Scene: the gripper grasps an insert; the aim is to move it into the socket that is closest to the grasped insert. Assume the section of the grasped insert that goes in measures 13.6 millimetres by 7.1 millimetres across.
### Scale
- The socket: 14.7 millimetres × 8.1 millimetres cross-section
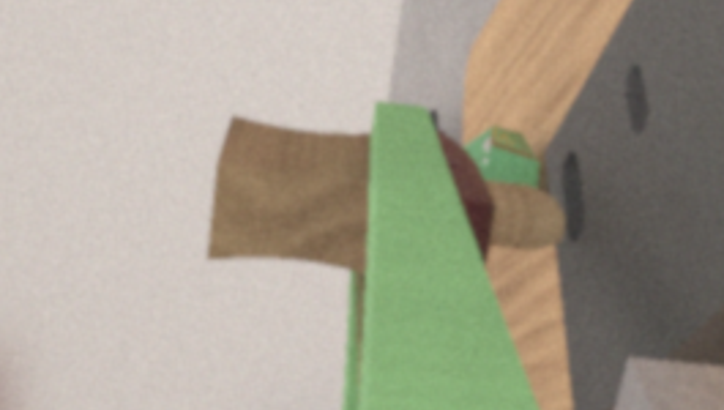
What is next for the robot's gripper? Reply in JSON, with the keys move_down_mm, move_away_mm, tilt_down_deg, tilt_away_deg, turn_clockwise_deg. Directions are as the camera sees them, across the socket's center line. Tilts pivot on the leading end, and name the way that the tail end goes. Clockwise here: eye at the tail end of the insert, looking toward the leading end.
{"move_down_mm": -3.9, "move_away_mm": 0.1, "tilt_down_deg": -1, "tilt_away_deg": -2, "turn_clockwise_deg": 37}
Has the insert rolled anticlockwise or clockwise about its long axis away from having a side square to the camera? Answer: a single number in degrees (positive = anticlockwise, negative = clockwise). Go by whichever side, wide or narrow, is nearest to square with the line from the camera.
-23
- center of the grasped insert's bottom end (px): (555, 219)
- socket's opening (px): (572, 195)
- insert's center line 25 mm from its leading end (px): (395, 202)
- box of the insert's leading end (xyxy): [547, 196, 564, 243]
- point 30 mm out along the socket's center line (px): (382, 170)
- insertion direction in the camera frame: [0.99, 0.14, 0.06]
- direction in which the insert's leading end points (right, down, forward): [0.99, 0.12, 0.04]
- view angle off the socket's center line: 71°
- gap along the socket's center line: 2.3 mm
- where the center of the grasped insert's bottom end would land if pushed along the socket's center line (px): (570, 221)
